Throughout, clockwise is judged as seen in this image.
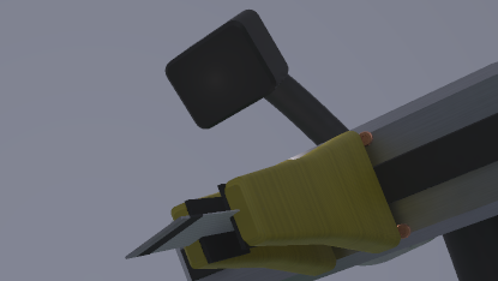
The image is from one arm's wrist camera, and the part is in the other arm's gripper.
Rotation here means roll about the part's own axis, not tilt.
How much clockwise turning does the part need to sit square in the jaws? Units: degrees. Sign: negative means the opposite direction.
10
